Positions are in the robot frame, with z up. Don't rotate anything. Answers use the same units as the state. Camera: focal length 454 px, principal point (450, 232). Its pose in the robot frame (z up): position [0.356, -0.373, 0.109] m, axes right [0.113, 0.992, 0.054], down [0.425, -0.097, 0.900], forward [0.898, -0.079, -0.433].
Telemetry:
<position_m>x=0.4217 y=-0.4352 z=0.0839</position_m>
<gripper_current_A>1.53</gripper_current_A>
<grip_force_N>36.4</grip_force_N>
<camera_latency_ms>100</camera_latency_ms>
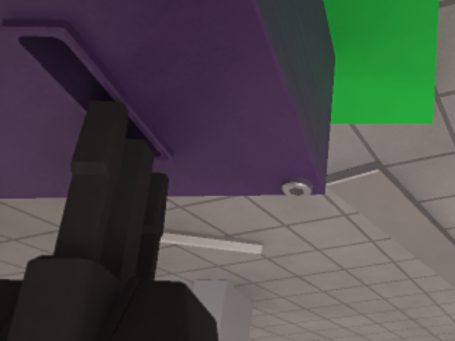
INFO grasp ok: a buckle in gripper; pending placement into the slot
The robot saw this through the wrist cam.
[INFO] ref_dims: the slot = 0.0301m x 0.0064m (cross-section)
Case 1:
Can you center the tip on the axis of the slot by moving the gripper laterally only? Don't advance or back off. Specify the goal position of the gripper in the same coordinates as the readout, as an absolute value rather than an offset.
x=0.4124 y=-0.4345 z=0.0839
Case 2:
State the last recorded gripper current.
1.53 A
